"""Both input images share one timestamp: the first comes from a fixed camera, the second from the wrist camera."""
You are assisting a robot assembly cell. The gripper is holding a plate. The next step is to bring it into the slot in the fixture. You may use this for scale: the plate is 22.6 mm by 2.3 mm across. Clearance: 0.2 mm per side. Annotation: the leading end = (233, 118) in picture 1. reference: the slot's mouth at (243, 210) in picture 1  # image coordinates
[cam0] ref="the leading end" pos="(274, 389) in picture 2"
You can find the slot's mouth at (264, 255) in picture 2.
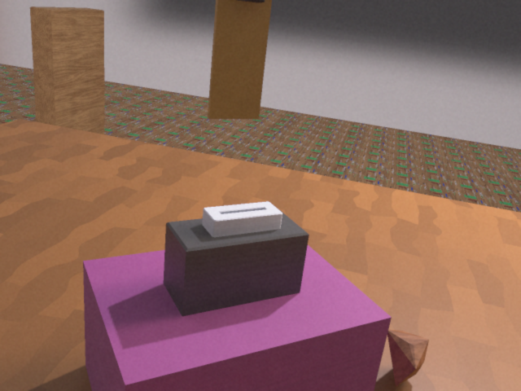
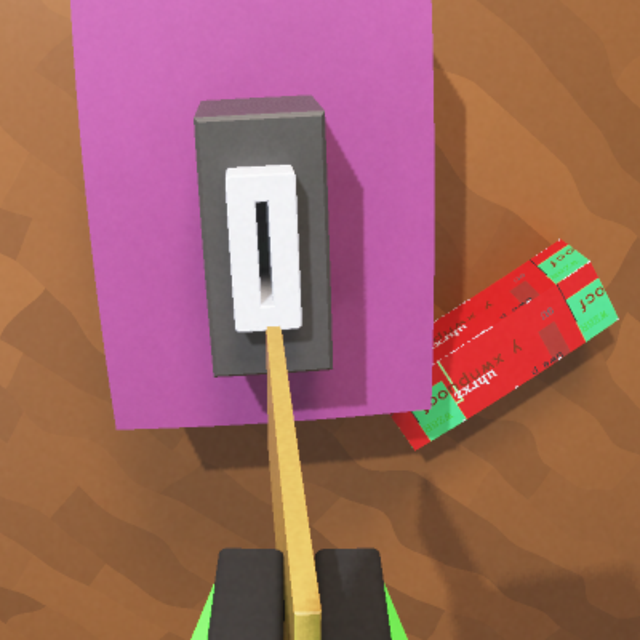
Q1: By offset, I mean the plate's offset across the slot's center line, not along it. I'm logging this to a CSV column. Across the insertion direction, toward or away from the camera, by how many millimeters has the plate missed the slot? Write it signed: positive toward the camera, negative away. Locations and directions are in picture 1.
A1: 4
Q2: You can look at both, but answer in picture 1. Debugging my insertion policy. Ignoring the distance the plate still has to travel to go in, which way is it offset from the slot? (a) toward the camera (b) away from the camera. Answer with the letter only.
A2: a
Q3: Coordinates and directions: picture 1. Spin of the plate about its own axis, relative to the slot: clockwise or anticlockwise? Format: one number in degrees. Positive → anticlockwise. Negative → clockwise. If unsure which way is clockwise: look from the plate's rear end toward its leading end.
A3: -2
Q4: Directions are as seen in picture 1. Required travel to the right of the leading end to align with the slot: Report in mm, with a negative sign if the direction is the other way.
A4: 8
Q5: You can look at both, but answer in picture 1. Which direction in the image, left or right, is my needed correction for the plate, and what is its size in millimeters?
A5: Right, 8 mm
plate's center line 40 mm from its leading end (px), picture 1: (242, 19)
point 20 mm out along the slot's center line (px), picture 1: (247, 169)
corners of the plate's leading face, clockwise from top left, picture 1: (207, 117), (256, 118), (258, 119), (209, 119)
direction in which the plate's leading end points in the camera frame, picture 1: [-0.11, 0.93, 0.36]
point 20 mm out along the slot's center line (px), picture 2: (268, 288)
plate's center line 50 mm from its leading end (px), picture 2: (296, 600)
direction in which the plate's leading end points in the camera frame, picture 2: [-0.07, -0.22, 0.97]
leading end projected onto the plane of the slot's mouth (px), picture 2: (265, 295)
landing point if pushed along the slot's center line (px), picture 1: (225, 211)
